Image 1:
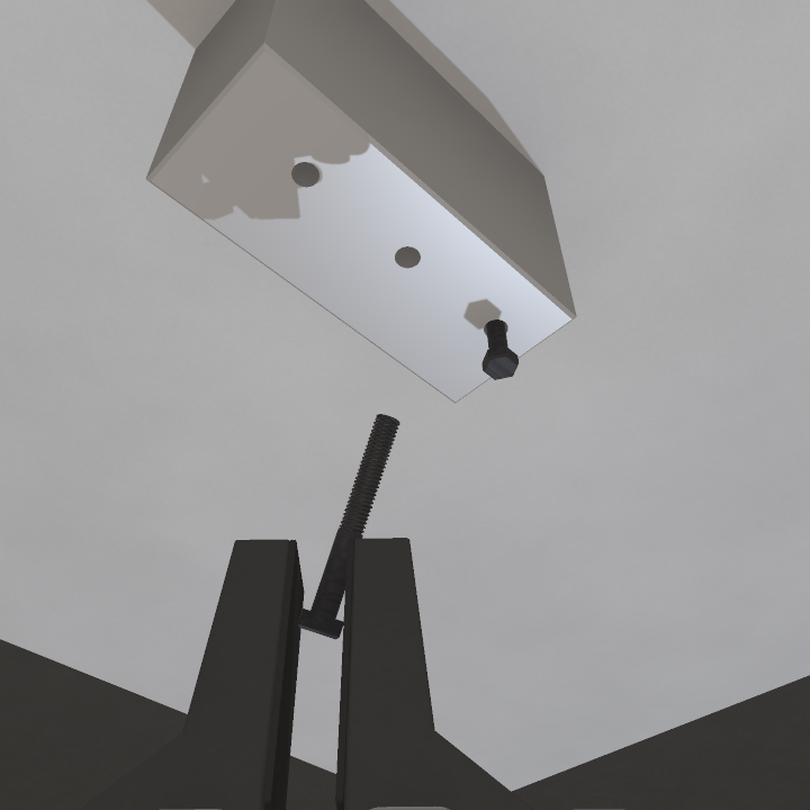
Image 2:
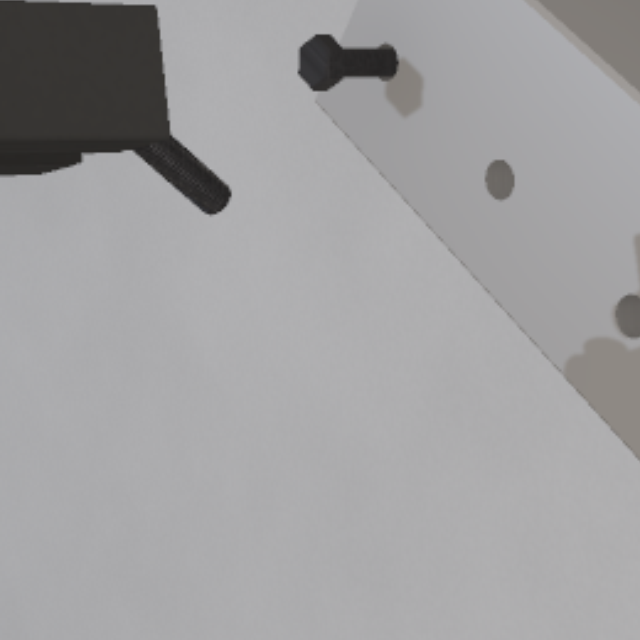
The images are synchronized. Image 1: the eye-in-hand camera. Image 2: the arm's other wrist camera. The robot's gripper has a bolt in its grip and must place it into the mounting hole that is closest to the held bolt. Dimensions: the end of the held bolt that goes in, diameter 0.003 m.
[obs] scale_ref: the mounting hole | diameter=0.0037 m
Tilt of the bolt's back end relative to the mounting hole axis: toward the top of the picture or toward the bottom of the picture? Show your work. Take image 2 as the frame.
Leading end at (216, 199)
10 mm back along its center line: (146, 138)
If it were straight, that would be at (112, 204)
The difference has a component of 64.5 px toward the top of the picture
At about 12.76 px/mm, that's 64.5 / 12.76 = 5.1 mm
Its back end leans asin(5.1 / 10) = 31° that way, so its leading end points toward the bottom of the picture
So: Up

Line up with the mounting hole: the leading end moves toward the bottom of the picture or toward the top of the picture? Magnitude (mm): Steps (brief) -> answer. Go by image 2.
Leading end at (216, 199), mounting hole at (499, 179)
Gap along the axis ≈ 33.3 mm
Pushed straight in, it lands at (521, 185)
Its miss has a component of 7.0 px toward the bottom of the picture
Scale that way ≈ 11.12 px/mm
Offset = 7.0 / 11.12 = 0.6 mm
So: Up, 0.6 mm

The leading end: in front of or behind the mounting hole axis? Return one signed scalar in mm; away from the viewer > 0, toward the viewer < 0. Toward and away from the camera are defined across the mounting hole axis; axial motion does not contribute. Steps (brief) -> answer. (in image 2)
Image 2: leading end at (216, 199), mounting hole at (499, 179)
Image 1: leading end at (388, 418), mounting hole at (407, 257)
Let g be the gap along the axis, d the offset away from image 2's camera, and s the offset downward in image 2
s ≈ 0.6 mm
In image 2 it looks 22.4 mm out along the axis: 0.73 g + 0.69 d = 22.4
In image 1 it looks -2.5 mm across the axis (right is positive): 0.99 d + 0.11 s = -2.5
Solving: g = 33.1 mm, d = -2.6 mm
So: -2.6

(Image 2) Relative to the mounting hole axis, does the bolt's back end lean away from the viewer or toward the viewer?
Toward
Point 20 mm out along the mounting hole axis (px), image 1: (409, 348)
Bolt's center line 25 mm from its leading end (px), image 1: (317, 631)
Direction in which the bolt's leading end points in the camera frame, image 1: [0.30, -0.92, 0.26]
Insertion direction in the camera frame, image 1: [-0.01, -0.70, 0.72]
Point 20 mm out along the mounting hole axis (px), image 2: (325, 187)
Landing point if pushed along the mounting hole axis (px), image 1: (389, 252)

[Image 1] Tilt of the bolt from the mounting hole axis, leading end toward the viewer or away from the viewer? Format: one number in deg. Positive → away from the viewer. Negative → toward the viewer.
-30

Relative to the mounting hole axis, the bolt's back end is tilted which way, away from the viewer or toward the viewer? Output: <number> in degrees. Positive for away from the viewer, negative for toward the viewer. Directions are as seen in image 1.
+30
